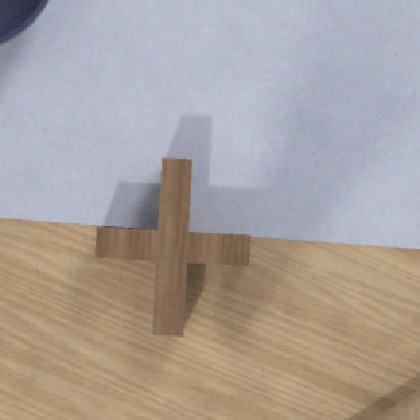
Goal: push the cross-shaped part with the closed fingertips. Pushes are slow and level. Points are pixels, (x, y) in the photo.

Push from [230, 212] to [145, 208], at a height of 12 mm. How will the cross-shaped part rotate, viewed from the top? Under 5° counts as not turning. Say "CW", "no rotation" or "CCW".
CCW
